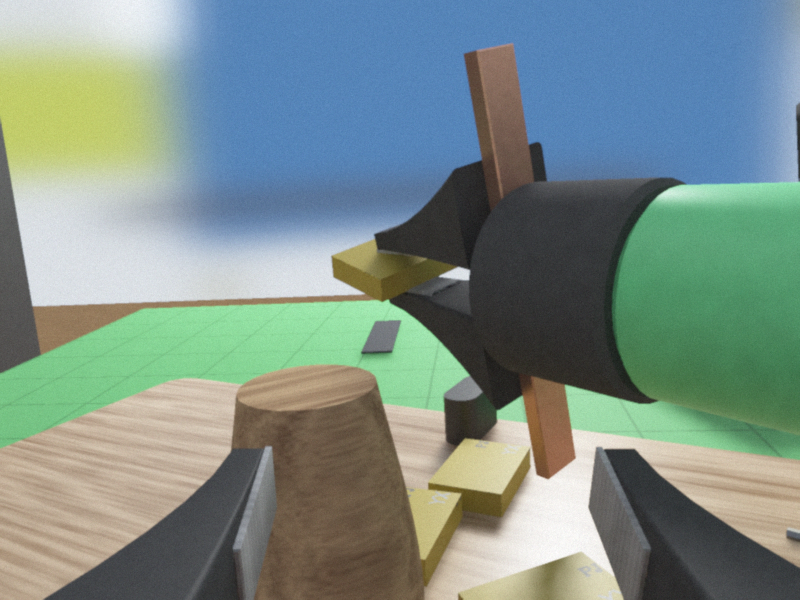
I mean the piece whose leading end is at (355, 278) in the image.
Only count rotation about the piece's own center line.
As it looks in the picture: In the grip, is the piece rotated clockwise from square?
Yes
